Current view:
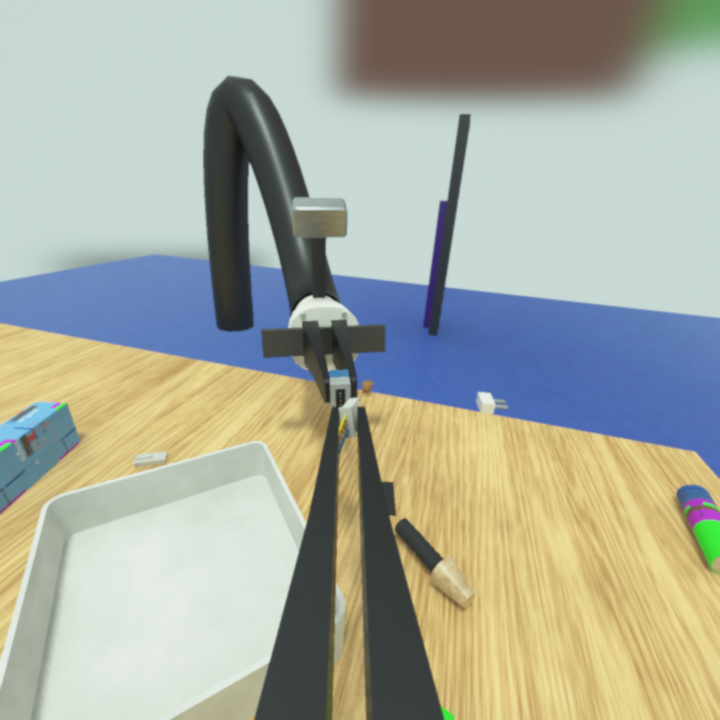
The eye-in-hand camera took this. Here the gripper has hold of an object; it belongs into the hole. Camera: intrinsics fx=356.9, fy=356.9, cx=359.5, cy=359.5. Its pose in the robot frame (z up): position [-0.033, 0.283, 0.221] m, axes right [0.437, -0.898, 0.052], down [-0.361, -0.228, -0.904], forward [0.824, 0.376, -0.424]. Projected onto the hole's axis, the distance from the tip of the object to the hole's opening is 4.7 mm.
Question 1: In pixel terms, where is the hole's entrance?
(340, 400)

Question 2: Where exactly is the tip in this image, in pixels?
(355, 409)

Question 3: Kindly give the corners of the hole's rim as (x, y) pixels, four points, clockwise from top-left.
(335, 389), (345, 388), (345, 410), (336, 411)

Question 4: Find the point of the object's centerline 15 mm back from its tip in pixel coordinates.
(350, 417)

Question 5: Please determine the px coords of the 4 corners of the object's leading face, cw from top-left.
(349, 398), (358, 397), (362, 419), (353, 421)

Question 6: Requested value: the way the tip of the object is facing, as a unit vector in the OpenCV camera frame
[0.14, -0.10, 0.99]

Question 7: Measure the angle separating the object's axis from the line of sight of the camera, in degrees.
15.9

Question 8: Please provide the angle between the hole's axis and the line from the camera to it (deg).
21.8

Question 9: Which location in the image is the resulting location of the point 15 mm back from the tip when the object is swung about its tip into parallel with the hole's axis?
(358, 423)

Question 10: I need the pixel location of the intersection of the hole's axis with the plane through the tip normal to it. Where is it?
(340, 403)

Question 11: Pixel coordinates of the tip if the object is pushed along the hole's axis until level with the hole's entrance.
(355, 405)

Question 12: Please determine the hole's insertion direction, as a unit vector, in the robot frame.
[0.85, 0.49, -0.17]

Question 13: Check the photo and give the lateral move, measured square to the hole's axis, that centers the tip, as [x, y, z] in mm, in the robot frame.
[-3.2, 6.5, 2.7]

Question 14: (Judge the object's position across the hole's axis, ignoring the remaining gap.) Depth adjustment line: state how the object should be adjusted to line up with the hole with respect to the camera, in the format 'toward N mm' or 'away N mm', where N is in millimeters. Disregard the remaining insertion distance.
toward 4 mm

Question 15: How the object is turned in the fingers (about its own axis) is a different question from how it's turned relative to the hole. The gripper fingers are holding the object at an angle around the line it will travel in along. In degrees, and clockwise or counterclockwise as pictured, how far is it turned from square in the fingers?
9.7 degrees, counterclockwise

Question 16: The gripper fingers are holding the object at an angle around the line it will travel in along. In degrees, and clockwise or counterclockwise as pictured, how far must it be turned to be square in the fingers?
9.7 degrees, clockwise

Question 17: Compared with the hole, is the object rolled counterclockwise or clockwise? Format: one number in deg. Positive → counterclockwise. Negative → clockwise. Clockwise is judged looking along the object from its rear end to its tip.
9.3

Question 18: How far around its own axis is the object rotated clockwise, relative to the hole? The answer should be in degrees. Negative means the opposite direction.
-9.3

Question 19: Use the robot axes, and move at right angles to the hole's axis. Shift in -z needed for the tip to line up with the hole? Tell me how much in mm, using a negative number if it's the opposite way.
-3

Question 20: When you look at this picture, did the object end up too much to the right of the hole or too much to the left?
right

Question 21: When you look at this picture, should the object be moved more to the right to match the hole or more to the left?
left

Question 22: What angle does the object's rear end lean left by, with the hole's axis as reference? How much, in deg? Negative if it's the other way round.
11.2

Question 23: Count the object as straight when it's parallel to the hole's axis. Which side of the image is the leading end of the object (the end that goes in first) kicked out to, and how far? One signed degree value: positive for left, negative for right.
-11.2°

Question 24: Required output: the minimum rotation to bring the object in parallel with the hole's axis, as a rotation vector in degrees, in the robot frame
[7, -7, 12]

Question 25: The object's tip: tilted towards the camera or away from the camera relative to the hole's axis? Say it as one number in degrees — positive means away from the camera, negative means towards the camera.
11.1

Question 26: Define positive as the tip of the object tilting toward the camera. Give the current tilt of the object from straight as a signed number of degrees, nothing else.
-11.1
